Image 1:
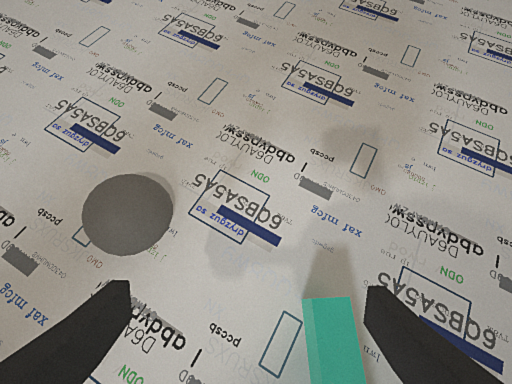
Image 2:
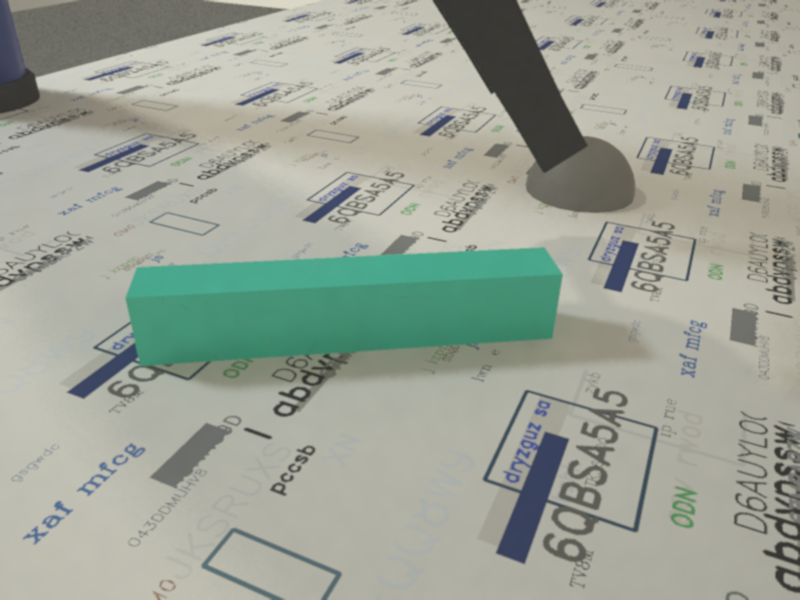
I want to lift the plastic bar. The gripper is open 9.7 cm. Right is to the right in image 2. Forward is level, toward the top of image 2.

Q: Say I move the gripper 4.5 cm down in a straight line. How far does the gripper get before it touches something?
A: About 4.1 cm
